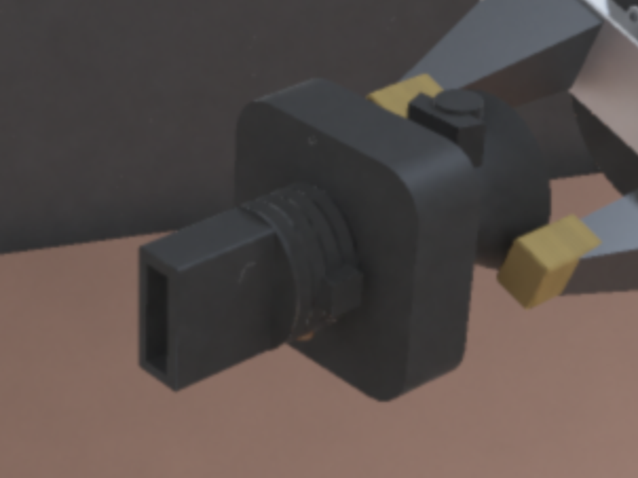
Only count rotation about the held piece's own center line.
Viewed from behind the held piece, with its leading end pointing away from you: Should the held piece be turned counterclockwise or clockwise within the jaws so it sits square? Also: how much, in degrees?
Counterclockwise, 20 degrees
